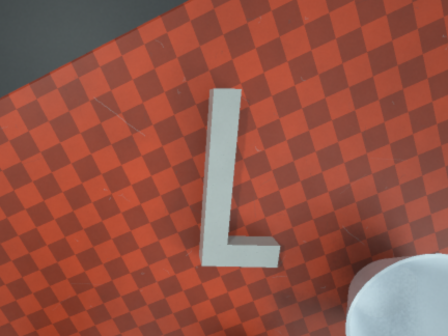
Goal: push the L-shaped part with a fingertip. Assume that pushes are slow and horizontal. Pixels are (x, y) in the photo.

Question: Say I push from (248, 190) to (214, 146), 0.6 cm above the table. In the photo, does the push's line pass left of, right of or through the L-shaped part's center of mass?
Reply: Right of it

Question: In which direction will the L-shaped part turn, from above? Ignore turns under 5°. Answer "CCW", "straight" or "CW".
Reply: CCW
